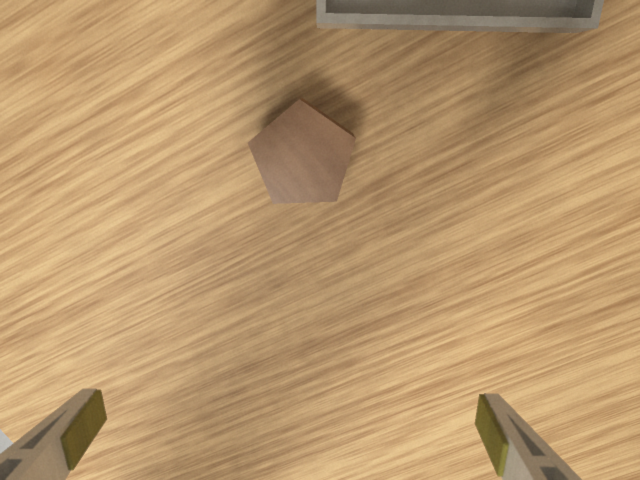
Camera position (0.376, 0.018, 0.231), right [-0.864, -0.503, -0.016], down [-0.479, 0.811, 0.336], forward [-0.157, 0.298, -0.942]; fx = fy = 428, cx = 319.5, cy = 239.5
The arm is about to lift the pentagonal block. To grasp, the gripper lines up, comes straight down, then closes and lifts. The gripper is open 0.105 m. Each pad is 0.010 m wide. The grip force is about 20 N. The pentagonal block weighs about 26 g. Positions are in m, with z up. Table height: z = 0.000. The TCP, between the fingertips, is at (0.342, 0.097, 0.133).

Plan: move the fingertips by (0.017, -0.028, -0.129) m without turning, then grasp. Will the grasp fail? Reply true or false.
false

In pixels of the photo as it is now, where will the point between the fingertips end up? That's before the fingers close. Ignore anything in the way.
(306, 190)

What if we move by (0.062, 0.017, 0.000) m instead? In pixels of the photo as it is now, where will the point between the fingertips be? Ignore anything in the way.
(59, 353)

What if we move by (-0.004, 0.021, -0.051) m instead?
(282, 358)
